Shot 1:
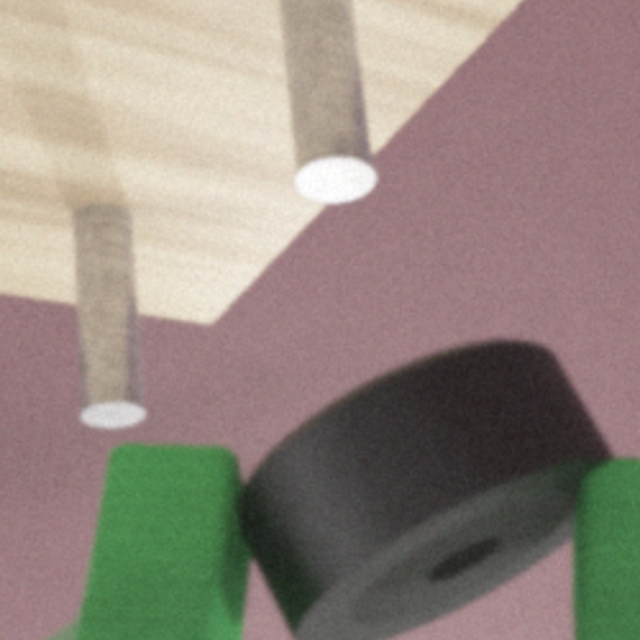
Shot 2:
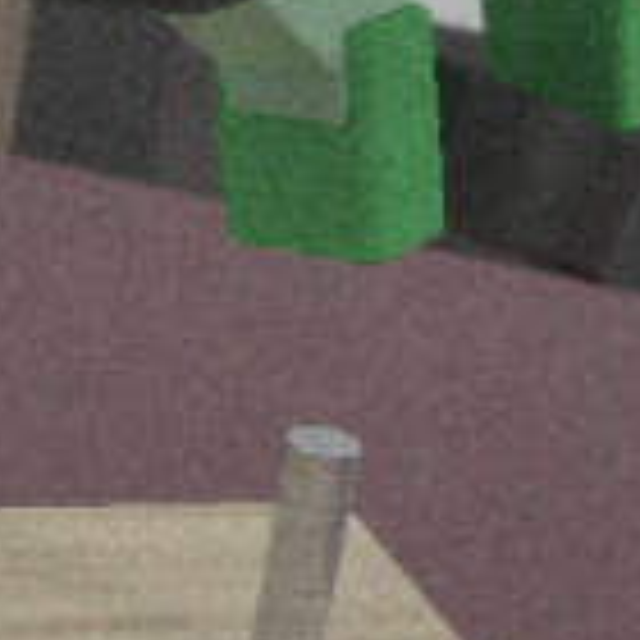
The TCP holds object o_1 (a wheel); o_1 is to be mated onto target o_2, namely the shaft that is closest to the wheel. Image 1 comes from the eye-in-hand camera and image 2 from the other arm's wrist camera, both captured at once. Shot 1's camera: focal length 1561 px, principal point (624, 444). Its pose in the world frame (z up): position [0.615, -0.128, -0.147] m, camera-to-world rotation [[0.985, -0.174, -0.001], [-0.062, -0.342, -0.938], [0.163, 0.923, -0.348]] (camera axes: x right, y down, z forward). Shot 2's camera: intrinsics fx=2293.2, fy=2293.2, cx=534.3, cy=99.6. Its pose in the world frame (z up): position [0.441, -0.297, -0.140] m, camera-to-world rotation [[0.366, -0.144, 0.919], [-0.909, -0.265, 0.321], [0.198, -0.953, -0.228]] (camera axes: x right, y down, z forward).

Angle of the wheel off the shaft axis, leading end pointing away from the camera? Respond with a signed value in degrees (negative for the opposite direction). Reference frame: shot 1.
-1

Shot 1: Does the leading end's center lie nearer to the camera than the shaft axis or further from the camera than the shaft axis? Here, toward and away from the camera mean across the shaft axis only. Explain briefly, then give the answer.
Shot 1: leading end at (397, 436), shaft at (336, 180)
Shot 2: leading end at (441, 225), shaft at (325, 441)
Let g be the gap along the axis, d the offset away from shot 1's camera, and s the offset to the right in shot 1
s ≈ 2.3 mm
In shot 1 it looks 19.3 mm out along the axis: 0.86 g + 0.52 d - 0.01 s = 19.3
In shot 2 it looks 5.6 mm across the axis (right is positive): 0.85 d + 0.53 s = 5.6
Solving: g = 19.4 mm, d = 5.2 mm
=> further
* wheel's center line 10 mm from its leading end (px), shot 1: (458, 549)
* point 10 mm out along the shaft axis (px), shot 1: (349, 297)
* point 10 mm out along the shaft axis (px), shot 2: (347, 323)
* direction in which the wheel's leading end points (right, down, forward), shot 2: [-0.37, 0.93, -0.08]
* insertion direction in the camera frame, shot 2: [-0.20, 0.95, 0.23]
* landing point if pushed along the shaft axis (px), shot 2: (395, 458)
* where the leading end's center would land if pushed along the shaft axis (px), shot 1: (369, 212)

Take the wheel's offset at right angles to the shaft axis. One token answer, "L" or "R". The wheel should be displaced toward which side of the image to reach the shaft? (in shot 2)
L

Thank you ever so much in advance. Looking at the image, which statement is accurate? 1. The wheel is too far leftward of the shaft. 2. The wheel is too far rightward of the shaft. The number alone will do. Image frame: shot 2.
2
